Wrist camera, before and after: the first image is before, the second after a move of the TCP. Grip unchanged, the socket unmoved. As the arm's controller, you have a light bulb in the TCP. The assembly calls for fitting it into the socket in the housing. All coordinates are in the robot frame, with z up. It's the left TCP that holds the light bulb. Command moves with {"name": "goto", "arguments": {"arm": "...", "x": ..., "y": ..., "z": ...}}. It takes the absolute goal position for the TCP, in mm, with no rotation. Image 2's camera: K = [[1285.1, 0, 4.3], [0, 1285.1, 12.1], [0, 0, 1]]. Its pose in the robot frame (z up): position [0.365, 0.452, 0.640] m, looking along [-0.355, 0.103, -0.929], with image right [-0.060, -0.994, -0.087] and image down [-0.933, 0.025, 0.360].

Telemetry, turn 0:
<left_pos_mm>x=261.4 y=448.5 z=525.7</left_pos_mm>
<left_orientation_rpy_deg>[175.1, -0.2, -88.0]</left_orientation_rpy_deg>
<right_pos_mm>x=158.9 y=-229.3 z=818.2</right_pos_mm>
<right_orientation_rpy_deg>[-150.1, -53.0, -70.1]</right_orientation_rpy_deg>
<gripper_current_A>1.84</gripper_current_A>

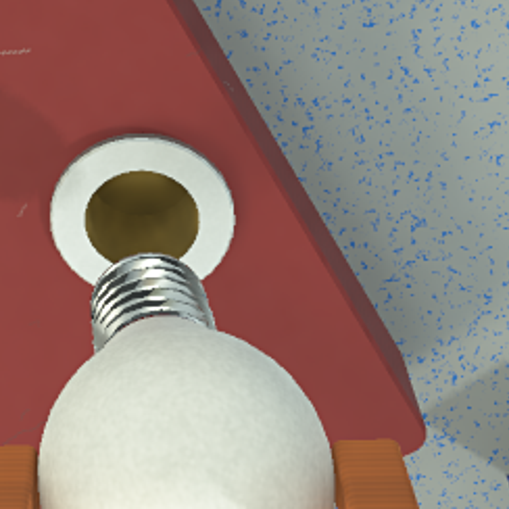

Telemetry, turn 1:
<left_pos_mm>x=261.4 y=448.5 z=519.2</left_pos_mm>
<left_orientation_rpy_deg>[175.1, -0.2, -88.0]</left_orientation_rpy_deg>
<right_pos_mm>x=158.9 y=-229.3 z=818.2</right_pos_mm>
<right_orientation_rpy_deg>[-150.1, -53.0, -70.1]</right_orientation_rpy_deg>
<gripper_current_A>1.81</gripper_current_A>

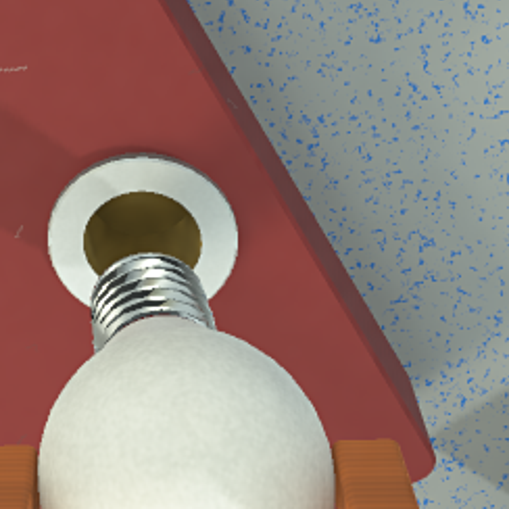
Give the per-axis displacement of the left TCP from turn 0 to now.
x=0.0 y=0.0 z=-6.5
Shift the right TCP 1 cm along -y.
{"name": "goto", "arguments": {"arm": "right", "x": 158.9, "y": -239.3, "z": 818.2}}
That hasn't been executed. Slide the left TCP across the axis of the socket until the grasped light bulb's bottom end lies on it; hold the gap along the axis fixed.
{"name": "goto", "arguments": {"arm": "left", "x": 265.4, "y": 449.0, "z": 519.2}}
